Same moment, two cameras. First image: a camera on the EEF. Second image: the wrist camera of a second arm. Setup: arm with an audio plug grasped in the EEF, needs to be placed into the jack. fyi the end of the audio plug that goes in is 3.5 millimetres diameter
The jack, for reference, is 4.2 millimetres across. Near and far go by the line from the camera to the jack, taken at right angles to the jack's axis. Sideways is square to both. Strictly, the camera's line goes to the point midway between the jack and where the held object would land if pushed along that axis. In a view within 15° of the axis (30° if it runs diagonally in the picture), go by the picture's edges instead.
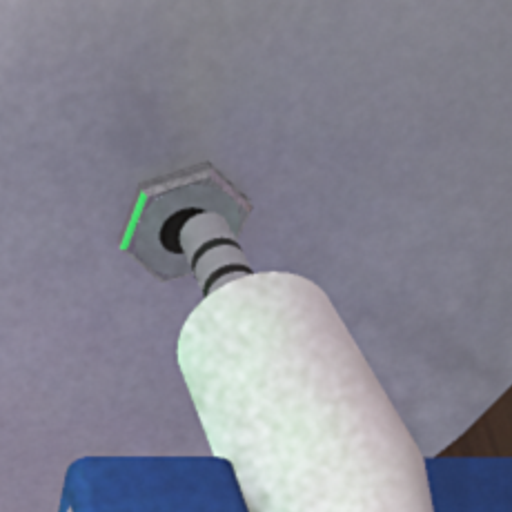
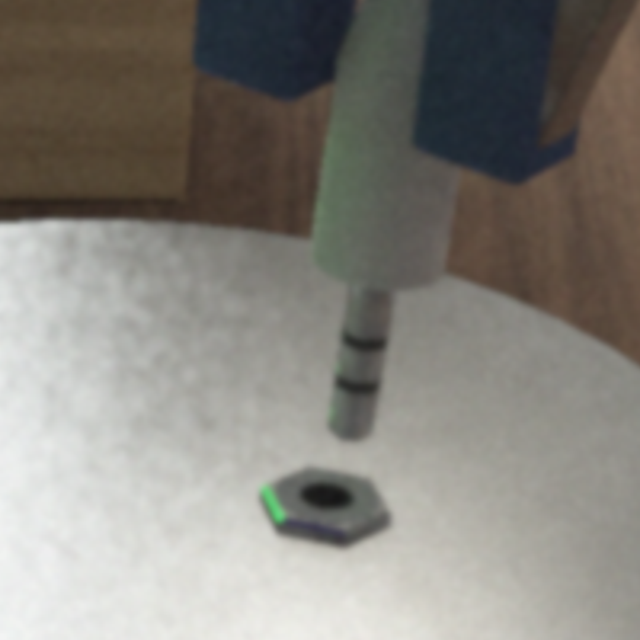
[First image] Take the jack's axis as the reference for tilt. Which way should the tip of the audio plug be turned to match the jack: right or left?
Right

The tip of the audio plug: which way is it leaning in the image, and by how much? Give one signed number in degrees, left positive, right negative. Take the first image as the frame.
1.8°

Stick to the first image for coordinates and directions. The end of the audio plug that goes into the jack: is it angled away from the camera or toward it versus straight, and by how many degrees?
Away from the camera, 2.7°

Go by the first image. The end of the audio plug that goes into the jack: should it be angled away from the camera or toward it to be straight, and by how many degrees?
Toward the camera, 2.7°

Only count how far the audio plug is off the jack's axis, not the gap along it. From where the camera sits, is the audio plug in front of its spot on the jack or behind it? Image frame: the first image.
in front
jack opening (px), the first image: (186, 231)
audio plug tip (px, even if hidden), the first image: (202, 230)
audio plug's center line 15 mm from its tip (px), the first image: (259, 347)
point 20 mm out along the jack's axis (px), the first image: (252, 398)
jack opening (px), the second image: (326, 496)
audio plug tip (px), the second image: (349, 434)
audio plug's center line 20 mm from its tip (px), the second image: (389, 184)
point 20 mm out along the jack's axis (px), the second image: (355, 254)
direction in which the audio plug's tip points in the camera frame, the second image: [-0.12, 0.84, 0.53]
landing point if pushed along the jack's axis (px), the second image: (343, 482)
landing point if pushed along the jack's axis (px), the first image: (190, 200)
